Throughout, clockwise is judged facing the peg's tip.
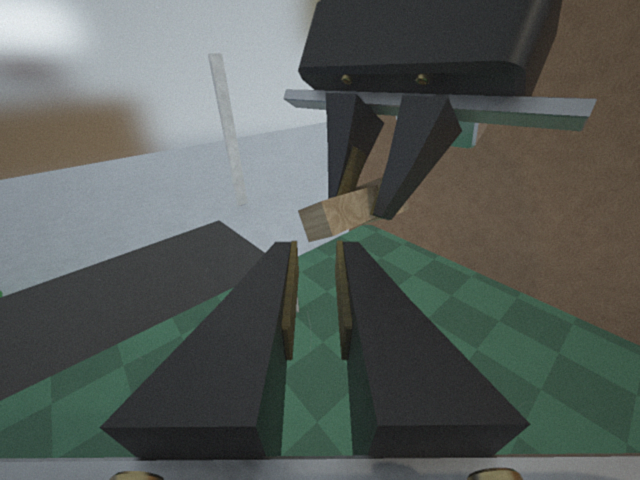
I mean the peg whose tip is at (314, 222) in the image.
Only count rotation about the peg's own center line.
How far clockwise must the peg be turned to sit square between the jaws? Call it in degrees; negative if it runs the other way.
+30
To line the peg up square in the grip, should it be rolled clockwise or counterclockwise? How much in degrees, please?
clockwise, 30°
